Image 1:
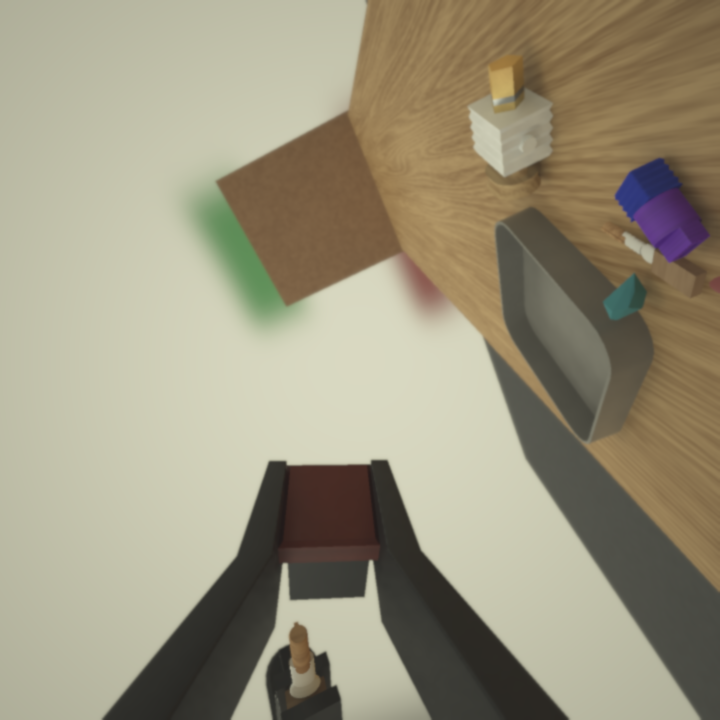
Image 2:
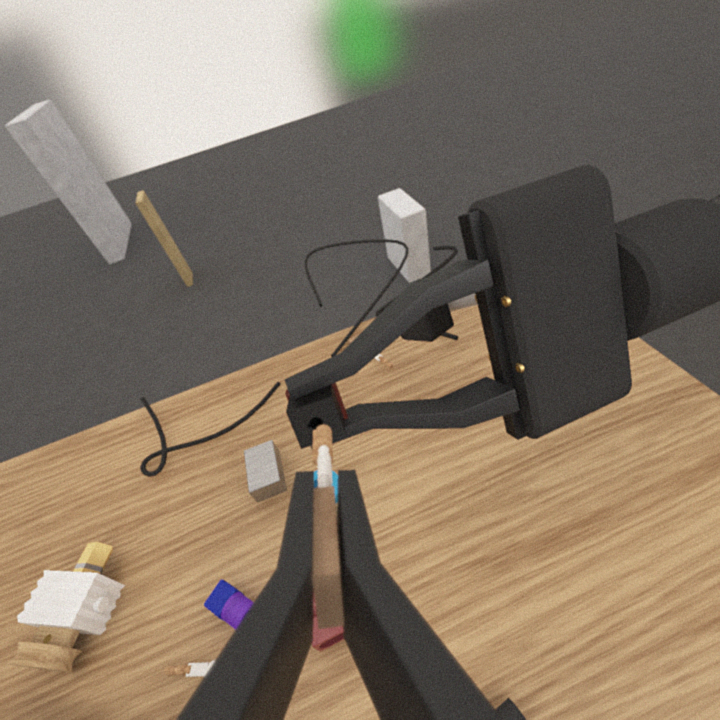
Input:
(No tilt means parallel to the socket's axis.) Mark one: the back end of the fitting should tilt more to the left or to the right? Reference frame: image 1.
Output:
left
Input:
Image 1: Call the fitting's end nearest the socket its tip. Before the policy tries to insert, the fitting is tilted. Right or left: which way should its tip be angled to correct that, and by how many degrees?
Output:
Right, 3 degrees
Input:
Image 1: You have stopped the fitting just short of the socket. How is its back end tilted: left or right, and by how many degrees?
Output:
Right, 3°
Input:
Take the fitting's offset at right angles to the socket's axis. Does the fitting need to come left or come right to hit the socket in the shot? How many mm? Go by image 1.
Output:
Right, 8 mm
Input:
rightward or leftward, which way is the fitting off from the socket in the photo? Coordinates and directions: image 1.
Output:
leftward
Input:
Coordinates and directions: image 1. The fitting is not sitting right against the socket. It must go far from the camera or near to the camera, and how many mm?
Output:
Far from the camera, by 6 mm.
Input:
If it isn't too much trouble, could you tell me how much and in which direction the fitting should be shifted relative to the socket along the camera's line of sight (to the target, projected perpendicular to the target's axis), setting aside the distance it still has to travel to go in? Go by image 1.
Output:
6 mm away from the camera
